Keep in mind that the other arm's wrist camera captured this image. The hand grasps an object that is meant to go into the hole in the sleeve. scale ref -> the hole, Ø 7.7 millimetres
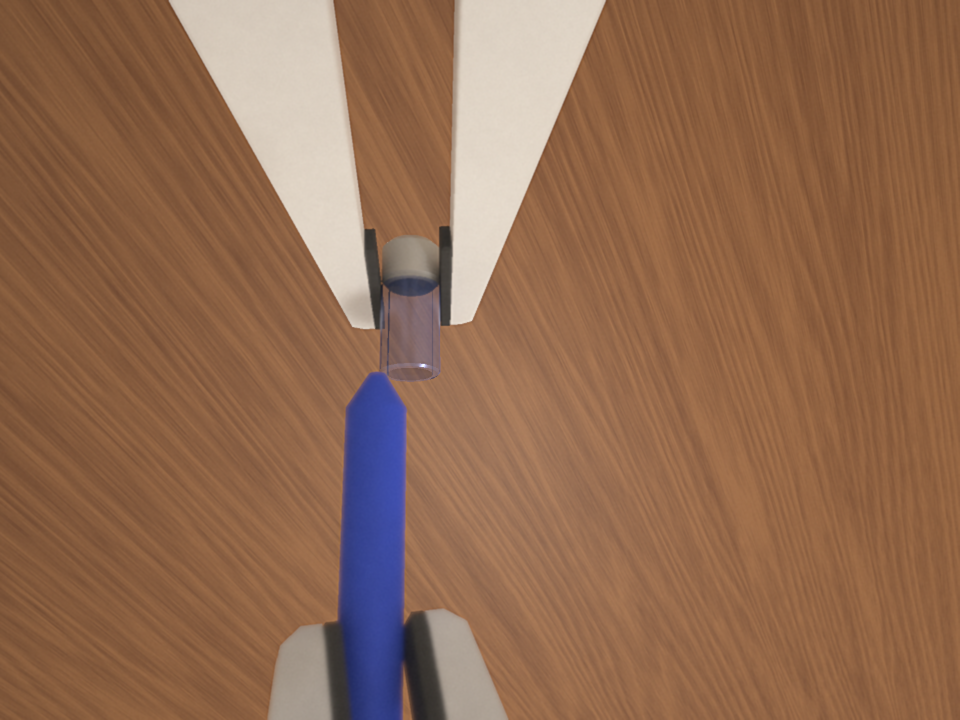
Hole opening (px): (409, 374)
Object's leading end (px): (377, 374)
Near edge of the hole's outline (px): (410, 367)
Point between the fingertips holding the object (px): (371, 625)
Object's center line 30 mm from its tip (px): (369, 660)
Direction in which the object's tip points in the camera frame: [-0.02, -0.96, 0.29]
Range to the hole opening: 11.3 cm
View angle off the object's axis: 74°
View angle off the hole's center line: 74°
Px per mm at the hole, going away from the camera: 1.7
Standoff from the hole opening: 10 mm
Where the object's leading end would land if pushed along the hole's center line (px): (379, 293)
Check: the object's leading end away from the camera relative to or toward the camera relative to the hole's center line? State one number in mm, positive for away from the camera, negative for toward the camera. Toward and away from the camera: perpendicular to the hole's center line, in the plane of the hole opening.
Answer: -34
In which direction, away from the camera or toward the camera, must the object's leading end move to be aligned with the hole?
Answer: Away
